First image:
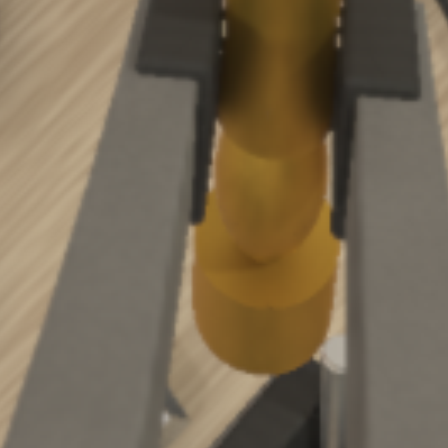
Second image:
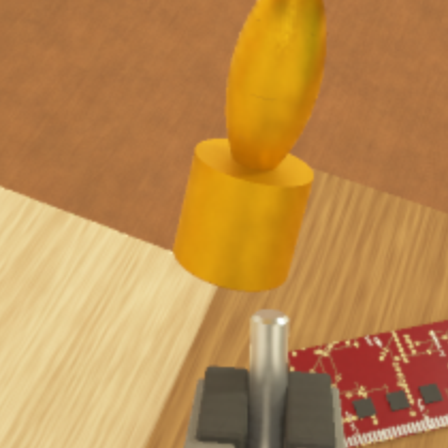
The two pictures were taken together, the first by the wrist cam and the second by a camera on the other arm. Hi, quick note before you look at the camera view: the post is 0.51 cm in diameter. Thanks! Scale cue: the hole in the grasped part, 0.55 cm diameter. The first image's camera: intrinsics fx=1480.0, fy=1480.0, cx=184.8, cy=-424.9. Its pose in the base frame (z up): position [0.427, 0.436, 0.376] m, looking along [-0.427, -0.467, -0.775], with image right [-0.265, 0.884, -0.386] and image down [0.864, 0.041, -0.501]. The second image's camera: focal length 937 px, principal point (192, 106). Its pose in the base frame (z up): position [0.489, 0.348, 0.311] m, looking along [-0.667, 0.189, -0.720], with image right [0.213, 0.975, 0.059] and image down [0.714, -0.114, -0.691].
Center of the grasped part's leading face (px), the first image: (262, 305)
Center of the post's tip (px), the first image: (343, 350)
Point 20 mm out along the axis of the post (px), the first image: (346, 212)
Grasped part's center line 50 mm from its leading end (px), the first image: (281, 12)
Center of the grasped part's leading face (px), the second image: (230, 263)
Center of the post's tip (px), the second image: (270, 314)
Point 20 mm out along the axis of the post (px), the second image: (276, 167)
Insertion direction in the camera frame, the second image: [-0.03, 0.99, 0.12]
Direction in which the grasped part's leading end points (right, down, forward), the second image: [-0.20, 0.94, 0.29]
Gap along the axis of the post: 9 mm
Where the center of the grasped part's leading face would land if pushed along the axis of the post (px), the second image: (227, 331)
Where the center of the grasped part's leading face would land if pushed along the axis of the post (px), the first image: (262, 365)

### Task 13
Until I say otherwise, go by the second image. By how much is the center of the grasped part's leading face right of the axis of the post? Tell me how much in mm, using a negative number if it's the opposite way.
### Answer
-5

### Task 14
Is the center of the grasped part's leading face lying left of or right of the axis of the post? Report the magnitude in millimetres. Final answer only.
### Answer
Left, 5 mm

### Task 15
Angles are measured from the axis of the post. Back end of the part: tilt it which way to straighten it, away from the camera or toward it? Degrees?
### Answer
Away from the camera, 9.4°

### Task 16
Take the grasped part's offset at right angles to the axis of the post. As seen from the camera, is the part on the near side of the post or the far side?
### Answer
near

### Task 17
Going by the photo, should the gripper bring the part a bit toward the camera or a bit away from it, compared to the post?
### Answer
A bit away from the camera, 7 mm.

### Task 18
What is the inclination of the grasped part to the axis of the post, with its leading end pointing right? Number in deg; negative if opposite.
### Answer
-10.8

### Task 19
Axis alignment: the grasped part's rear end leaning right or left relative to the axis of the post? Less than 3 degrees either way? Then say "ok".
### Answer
Right

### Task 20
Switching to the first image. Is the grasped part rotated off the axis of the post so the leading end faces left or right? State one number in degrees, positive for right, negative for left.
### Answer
-2.8

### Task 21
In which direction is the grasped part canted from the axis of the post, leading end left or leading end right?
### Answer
Left
